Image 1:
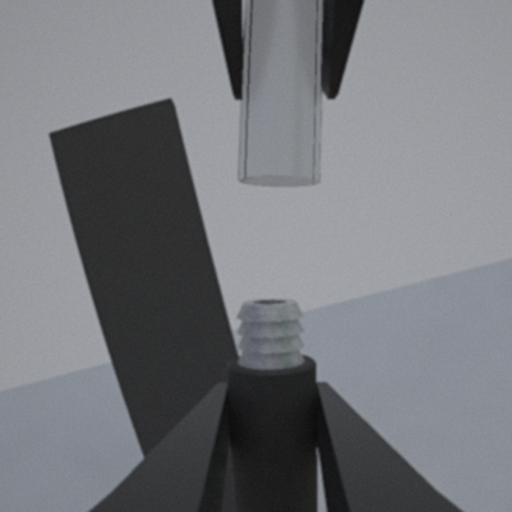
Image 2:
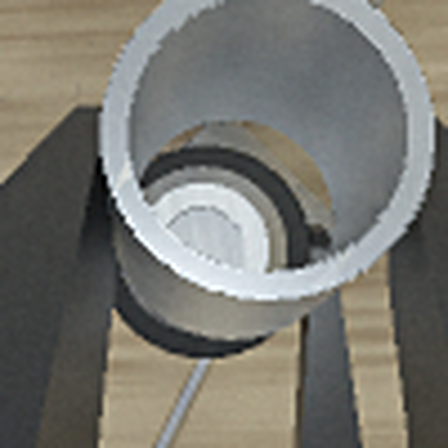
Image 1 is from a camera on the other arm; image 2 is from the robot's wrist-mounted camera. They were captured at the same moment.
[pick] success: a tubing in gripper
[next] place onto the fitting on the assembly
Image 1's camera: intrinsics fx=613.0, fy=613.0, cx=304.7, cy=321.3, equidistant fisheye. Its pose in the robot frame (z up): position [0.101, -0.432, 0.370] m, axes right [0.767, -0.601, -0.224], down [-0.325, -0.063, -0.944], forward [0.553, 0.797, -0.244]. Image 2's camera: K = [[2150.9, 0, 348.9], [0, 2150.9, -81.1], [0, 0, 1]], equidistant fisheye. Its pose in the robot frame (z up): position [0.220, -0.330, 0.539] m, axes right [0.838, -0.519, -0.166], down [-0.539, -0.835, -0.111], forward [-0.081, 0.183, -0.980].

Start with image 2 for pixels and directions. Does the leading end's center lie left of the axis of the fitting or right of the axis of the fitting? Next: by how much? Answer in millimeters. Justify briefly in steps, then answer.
Leading end at [232, 219], fitting at [202, 249]
Gap along the axis ≈ 28.1 mm
Pushed straight on, it lands at [233, 229]
Its miss has a component of 30.6 px right
Scale that way ≈ 10.65 px/mm
Offset = 30.6 / 10.65 = 2.9 mm
So: 2.9 mm right
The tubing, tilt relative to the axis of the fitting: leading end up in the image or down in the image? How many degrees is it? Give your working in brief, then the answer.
Leading end at [232, 219]
30 mm back along its center line: [251, 174]
If it were straight, that would be at [231, 204]
The difference has a component of 30.7 px up in the image
At about 14.84 px/mm, that's 30.7 / 14.84 = 2.1 mm
Its rear end leans asin(2.1 / 30) = 4° that way, so its leading end points down in the image
So: 4° down
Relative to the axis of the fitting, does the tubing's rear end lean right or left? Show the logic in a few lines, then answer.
Leading end at [232, 219]
30 mm back along its center line: [251, 174]
If it were straight, that would be at [231, 204]
The difference has a component of 19.8 px right
At about 14.89 px/mm, that's 19.8 / 14.89 = 1.3 mm
Its rear end leans asin(1.3 / 30) = 2° that way, so its leading end points left
So: right
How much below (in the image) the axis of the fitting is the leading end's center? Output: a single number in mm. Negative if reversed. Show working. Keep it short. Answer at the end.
Leading end at [232, 219], fitting at [202, 249]
Gap along the axis ≈ 28.1 mm
Pushed straight on, it lands at [233, 229]
Its miss has a component of 20.2 px up in the image
Scale that way ≈ 10.61 px/mm
Offset = 20.2 / 10.61 = 1.9 mm
So: -1.9
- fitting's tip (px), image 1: [269, 302]
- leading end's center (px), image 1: [279, 182]
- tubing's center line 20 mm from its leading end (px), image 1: [281, 100]
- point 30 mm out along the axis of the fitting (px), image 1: [267, 173]
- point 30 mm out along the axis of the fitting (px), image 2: [196, 242]
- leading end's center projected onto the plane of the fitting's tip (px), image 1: [281, 300]
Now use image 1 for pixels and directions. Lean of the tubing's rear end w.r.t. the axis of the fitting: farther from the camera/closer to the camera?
farther
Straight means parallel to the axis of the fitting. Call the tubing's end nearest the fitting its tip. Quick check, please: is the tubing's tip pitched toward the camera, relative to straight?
Yes
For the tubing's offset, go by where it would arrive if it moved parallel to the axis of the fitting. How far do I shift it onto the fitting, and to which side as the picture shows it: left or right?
2.8 mm to the left
